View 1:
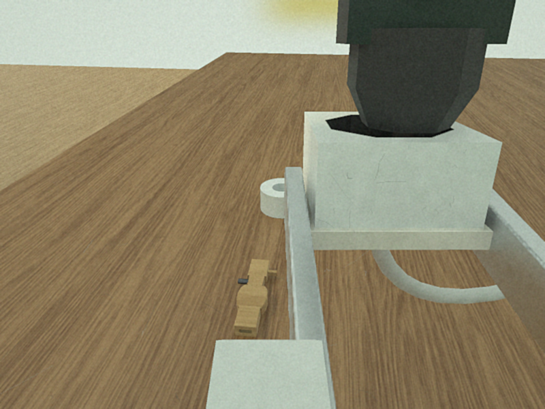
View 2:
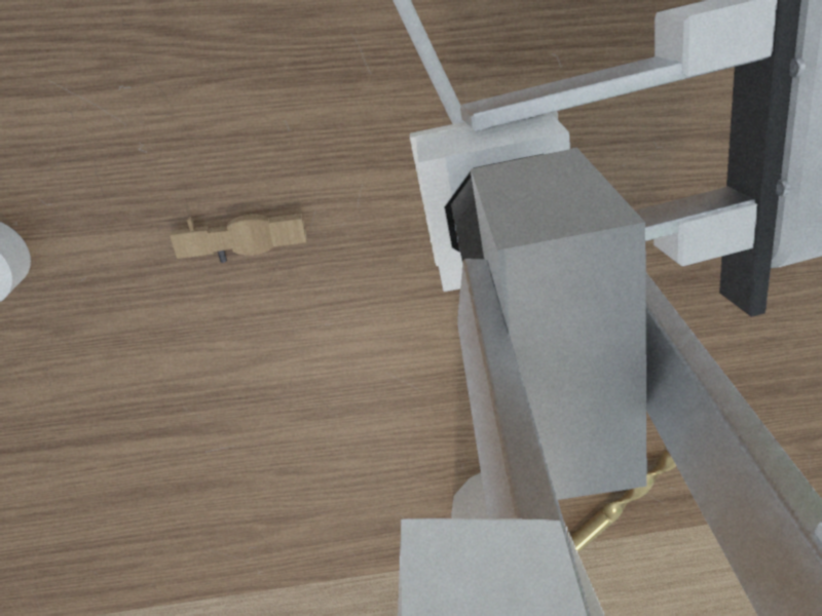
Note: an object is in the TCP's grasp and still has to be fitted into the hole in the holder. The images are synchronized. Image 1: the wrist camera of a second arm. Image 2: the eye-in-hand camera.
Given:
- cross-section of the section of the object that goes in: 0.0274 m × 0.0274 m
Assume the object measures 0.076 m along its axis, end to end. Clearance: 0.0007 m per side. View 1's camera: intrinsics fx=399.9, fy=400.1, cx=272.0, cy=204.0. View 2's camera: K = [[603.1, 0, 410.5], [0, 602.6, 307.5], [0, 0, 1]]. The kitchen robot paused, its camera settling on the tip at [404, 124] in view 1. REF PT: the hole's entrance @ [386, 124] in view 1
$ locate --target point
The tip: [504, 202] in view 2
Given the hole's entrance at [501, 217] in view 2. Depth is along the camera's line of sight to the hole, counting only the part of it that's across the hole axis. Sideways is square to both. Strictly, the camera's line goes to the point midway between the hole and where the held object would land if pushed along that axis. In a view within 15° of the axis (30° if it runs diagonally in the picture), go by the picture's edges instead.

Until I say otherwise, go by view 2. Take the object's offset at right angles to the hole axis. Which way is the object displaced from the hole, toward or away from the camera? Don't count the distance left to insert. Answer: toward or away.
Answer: toward
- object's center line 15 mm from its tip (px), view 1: [412, 59]
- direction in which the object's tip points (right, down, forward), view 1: [0.00, 0.92, 0.38]
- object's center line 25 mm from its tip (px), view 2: [521, 242]
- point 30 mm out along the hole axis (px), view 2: [521, 269]
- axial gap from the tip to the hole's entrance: 0 mm
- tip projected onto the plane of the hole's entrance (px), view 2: [504, 201]
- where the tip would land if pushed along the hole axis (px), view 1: [404, 125]
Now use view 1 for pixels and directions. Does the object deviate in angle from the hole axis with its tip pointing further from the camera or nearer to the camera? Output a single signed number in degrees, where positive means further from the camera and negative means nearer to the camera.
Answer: 0
